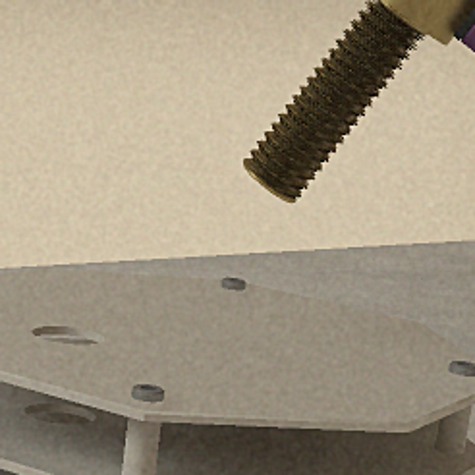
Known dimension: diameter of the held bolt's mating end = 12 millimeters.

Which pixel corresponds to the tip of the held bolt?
[268, 183]

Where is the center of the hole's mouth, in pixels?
[68, 335]

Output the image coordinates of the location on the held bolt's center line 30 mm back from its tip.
[380, 39]

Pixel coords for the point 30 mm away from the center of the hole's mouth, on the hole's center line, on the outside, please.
[86, 155]

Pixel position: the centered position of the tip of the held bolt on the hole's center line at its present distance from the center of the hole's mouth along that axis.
[84, 179]

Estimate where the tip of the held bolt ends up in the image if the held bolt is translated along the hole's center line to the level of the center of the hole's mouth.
[247, 330]

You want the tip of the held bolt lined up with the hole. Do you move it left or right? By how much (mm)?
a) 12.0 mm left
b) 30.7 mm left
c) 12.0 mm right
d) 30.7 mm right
b

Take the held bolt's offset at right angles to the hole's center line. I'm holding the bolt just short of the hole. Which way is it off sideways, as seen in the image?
Right.

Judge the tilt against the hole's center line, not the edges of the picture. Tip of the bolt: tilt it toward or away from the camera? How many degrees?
Toward, 6°

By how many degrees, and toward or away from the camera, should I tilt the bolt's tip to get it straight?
6 degrees, toward the camera.

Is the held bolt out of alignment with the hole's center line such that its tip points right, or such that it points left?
left

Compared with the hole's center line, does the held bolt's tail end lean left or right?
right

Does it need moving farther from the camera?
No.

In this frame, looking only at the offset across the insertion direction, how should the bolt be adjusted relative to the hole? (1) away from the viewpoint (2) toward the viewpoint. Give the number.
2
